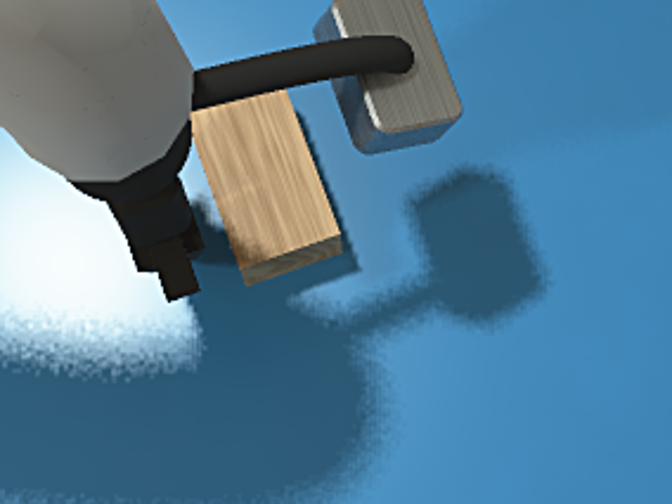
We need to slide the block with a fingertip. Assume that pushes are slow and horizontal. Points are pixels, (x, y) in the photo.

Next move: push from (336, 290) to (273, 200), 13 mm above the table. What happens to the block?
It slides along with almost no turn.
